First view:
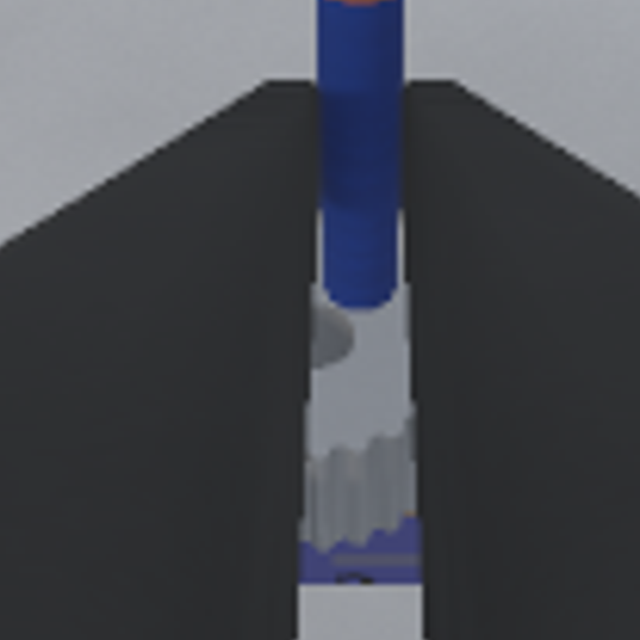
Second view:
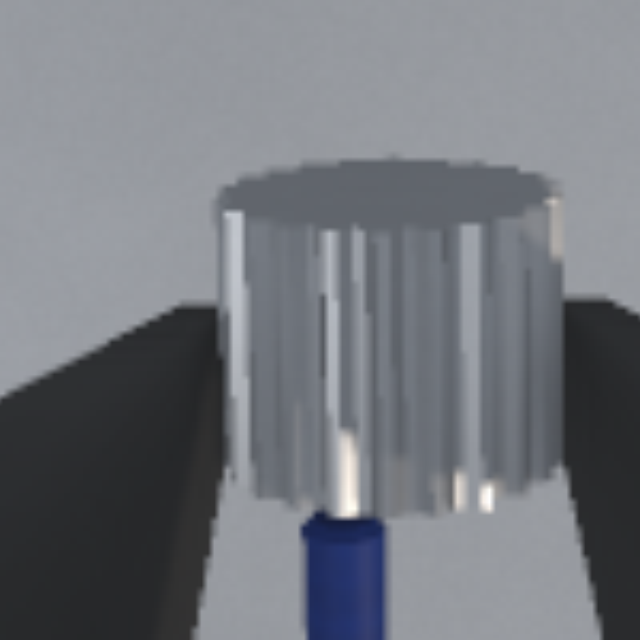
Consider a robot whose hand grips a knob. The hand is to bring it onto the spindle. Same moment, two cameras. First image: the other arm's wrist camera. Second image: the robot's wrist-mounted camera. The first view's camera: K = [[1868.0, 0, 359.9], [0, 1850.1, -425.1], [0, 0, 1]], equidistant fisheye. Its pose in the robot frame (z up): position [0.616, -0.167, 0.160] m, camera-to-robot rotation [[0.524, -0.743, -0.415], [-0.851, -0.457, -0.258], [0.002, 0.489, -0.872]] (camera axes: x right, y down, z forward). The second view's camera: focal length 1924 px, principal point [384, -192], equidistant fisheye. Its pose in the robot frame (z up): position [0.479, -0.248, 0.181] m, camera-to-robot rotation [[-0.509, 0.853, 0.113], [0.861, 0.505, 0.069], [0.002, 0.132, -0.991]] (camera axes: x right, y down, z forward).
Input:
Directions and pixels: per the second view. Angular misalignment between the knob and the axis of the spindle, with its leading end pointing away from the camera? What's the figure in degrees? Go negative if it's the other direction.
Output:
-2.1
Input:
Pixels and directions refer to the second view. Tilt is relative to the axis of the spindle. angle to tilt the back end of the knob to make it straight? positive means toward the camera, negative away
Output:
+2.1°
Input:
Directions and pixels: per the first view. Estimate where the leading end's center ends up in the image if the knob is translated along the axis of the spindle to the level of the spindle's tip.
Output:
[315, 302]
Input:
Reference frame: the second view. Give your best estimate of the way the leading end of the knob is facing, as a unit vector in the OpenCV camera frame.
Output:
[0.02, 1.00, 0.02]
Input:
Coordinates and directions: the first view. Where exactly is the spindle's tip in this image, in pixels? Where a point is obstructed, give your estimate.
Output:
[360, 287]
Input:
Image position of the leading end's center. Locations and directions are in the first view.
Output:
[316, 335]
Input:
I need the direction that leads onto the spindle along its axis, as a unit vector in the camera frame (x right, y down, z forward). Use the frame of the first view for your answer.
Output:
[0.00, -0.83, -0.56]
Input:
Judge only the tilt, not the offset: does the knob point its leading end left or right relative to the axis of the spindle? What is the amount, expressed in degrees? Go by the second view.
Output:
0.0°
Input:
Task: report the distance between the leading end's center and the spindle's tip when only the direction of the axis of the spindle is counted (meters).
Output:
0.0043
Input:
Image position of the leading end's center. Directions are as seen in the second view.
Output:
[393, 457]
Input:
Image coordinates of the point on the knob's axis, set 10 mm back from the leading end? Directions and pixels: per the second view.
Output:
[390, 296]
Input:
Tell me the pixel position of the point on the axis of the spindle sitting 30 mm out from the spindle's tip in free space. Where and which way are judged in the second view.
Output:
[331, 28]
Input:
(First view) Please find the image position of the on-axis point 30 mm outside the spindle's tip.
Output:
[360, 485]
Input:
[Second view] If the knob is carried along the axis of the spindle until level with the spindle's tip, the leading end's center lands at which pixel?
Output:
[394, 523]
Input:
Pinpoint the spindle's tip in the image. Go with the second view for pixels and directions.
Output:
[343, 515]
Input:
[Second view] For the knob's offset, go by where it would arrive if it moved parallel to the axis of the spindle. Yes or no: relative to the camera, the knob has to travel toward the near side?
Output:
No
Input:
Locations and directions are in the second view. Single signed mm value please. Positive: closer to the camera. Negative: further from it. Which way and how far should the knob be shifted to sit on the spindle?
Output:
-1.3
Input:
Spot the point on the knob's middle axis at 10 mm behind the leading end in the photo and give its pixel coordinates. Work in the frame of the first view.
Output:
[319, 401]
